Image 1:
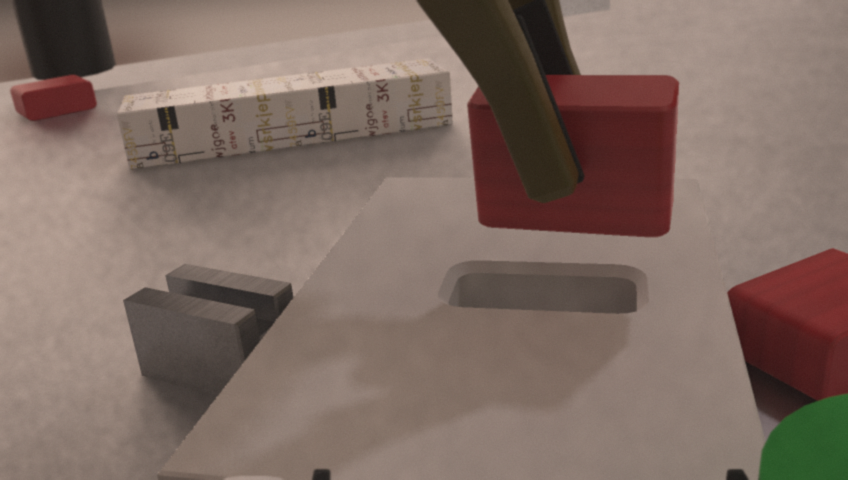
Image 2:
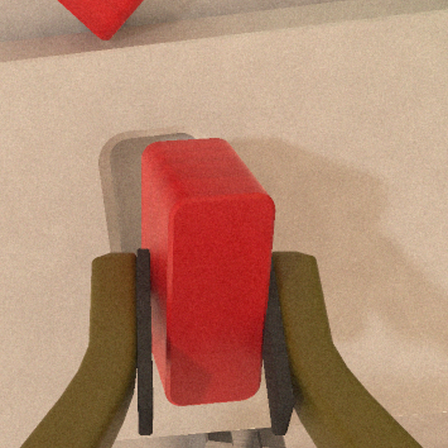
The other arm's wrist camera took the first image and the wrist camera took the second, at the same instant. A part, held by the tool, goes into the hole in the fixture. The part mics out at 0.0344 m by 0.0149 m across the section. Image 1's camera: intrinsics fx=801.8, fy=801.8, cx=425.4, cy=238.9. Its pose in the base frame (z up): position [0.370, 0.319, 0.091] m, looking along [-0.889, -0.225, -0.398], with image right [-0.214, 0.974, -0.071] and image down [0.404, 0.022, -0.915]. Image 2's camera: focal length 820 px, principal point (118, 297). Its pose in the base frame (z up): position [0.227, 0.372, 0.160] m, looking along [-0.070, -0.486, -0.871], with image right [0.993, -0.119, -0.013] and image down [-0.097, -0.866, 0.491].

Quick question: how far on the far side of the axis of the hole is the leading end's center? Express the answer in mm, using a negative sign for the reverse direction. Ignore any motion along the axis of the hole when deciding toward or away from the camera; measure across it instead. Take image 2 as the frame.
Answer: -6
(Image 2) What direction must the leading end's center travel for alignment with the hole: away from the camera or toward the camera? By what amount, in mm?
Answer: away, 6 mm
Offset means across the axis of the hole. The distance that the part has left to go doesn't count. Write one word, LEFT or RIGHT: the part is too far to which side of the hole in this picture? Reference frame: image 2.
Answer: RIGHT
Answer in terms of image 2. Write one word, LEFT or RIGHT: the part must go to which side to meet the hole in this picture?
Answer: LEFT
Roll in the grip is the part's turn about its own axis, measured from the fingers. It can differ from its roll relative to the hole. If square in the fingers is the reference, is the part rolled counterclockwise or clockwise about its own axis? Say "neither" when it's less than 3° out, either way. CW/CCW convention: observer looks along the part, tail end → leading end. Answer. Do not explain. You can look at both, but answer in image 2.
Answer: neither
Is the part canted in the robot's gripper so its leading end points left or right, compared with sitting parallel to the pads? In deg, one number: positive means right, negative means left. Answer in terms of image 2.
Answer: -8.5
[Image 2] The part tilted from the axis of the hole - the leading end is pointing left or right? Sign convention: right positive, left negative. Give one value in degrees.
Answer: -8.4
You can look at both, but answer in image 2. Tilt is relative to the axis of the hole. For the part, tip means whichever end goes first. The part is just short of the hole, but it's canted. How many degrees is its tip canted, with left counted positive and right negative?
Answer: +8.4°
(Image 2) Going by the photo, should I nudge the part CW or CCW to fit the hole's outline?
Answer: Nudge it 6.0° CCW.
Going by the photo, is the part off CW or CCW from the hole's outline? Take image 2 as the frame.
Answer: It's off 6.0° CW.
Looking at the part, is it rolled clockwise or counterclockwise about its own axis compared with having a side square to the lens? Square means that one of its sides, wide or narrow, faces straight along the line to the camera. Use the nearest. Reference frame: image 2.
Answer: clockwise
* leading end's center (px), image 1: (574, 213)
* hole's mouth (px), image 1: (542, 284)
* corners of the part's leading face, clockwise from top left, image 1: (495, 191), (670, 199), (665, 238), (478, 227)
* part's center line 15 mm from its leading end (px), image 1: (573, 139)
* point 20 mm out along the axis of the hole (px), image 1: (541, 190)
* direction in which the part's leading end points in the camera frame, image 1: [0.12, 0.85, 0.52]
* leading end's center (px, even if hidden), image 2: (184, 237)
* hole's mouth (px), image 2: (163, 231)
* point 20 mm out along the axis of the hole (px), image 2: (167, 281)
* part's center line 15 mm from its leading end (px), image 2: (204, 278)
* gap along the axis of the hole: 17 mm
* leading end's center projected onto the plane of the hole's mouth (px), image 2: (179, 198)
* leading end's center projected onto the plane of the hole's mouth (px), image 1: (574, 294)
